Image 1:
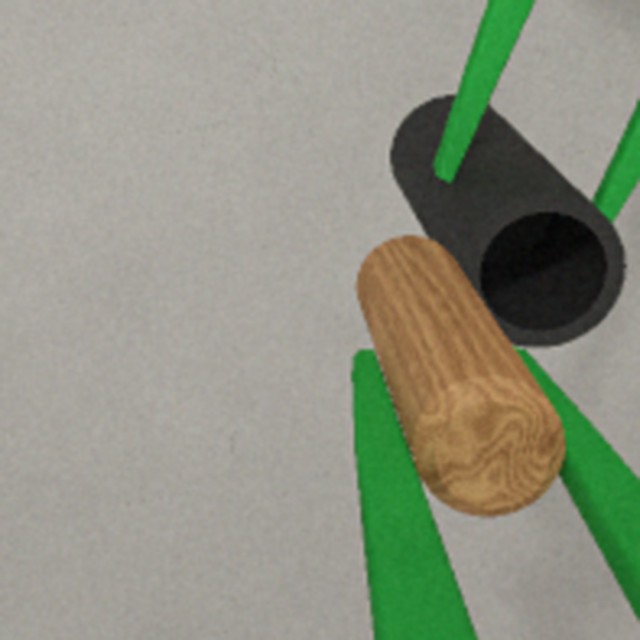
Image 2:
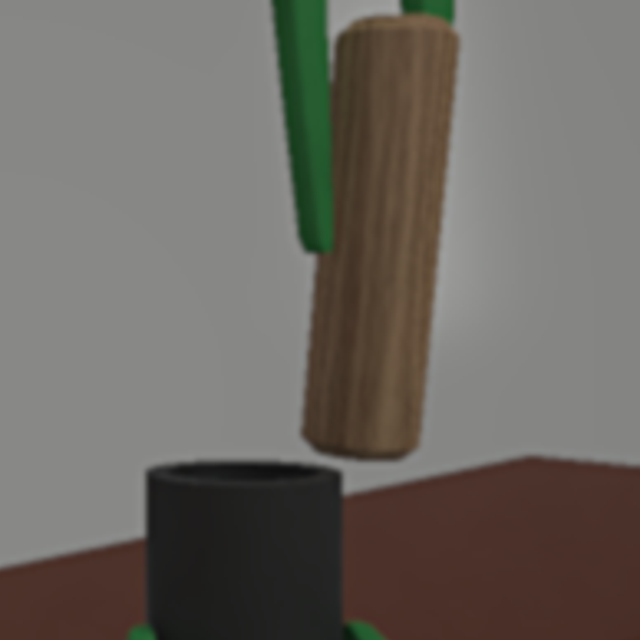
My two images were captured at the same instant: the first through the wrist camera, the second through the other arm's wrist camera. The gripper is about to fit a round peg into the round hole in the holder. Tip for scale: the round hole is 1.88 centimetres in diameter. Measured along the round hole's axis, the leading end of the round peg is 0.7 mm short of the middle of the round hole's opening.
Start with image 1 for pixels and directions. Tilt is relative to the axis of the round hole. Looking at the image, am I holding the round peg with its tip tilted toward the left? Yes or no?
No

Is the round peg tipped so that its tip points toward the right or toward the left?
Its tip points toward the right.

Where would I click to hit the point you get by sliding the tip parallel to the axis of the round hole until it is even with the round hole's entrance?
(405, 280)

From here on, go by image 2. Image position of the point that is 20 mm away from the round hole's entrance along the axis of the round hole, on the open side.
(241, 311)

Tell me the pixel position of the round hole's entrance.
(242, 471)

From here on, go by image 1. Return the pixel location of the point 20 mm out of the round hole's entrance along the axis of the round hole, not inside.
(588, 330)

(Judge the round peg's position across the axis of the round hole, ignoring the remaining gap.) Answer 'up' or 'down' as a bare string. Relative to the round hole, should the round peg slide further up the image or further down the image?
up

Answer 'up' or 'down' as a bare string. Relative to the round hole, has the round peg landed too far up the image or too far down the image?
down

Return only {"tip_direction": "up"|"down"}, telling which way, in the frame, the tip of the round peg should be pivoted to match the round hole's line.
{"tip_direction": "up"}

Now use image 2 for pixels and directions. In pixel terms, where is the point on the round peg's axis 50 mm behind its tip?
(393, 71)

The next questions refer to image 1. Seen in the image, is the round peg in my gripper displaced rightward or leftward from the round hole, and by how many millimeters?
Leftward, 20.2 mm

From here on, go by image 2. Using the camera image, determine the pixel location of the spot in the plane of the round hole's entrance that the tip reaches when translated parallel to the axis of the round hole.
(357, 459)

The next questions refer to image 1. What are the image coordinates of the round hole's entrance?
(543, 272)

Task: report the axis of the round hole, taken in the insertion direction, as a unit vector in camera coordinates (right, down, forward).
[0.01, -0.24, 0.97]

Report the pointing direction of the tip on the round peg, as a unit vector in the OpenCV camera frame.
[0.05, -0.16, 0.99]

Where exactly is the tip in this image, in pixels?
(406, 282)

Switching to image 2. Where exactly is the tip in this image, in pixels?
(358, 454)

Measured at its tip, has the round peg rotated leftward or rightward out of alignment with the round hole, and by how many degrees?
Leftward, 5°

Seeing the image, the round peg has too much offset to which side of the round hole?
The right

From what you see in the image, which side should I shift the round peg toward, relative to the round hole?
The left
